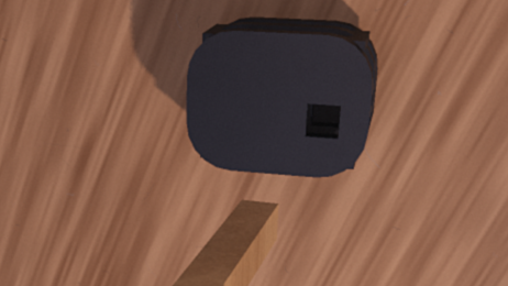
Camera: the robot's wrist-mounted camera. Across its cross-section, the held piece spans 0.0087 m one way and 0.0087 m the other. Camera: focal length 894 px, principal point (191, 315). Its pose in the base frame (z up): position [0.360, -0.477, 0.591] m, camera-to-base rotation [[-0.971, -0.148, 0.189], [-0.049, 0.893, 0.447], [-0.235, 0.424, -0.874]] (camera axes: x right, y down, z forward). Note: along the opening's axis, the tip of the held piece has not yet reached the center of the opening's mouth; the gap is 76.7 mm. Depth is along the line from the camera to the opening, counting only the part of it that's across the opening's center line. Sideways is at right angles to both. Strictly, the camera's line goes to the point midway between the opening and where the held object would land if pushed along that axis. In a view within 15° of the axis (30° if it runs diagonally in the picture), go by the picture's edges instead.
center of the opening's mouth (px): (322, 121)
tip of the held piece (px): (259, 219)
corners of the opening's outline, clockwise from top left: (307, 104), (340, 106), (337, 138), (305, 136)
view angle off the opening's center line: 14°
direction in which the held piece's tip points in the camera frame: [0.29, -0.41, 0.86]
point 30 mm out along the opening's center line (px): (311, 147)
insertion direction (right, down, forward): [0.24, -0.42, 0.87]
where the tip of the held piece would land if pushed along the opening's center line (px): (301, 137)
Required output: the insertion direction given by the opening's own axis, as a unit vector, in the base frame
[0.00, 0.00, -1.00]
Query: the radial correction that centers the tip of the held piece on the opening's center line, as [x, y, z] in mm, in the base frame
[-5.9, -5.5, 0.0]
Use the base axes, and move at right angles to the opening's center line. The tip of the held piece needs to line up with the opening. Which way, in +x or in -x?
-x
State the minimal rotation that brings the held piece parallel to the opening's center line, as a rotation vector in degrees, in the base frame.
[0, -3, 0]
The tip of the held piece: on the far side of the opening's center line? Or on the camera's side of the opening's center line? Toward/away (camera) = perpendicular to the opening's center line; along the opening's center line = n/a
far side
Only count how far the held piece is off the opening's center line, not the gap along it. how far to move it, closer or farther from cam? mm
closer, 7 mm
